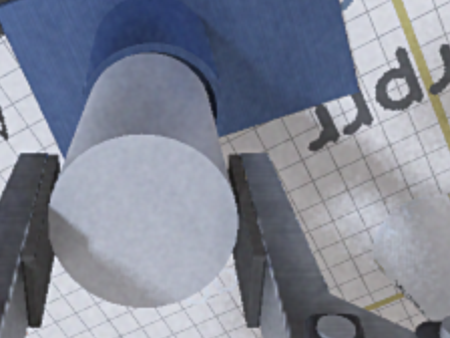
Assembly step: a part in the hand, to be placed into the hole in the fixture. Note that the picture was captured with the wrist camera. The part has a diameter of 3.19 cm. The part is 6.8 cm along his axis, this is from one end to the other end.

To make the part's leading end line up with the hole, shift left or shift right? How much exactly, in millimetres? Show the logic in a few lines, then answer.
Tip at (148, 114), hole at (152, 113)
Gap along the axis ≈ 3.7 mm
Pushed straight in, it lands at (148, 109)
Its miss has a component of 4.4 px left
Scale that way ≈ 3.78 px/mm
Offset = 4.4 / 3.78 = 1.2 mm
Answer: Right, 1.2 mm
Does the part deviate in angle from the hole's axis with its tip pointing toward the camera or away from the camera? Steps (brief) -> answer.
Tip at (148, 114)
50 mm back along its center line: (144, 185)
If it were straight, that would be at (150, 215)
The difference has a component of 29.2 px toward the camera
At about 4.46 px/mm, that's 29.2 / 4.46 = 6.5 mm
Its back end leans asin(6.5 / 50) = 7° that way, so its tip points away from the camera
Answer: Away
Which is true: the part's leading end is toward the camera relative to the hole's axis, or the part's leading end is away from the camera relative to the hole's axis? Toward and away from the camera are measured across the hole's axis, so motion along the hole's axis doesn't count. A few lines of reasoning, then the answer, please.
Tip at (148, 114), hole at (152, 113)
Gap along the axis ≈ 3.7 mm
Pushed straight in, it lands at (148, 109)
Its miss has a component of 4.7 px toward the camera
Scale that way ≈ 3.51 px/mm
Offset = 4.7 / 3.51 = 1.3 mm
Answer: Toward
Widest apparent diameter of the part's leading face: 123 px
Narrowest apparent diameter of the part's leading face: 118 px
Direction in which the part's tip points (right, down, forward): [0.02, -0.36, 0.93]
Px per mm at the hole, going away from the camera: 3.5
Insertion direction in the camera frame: [0.00, -0.48, 0.88]
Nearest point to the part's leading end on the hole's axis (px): (153, 119)
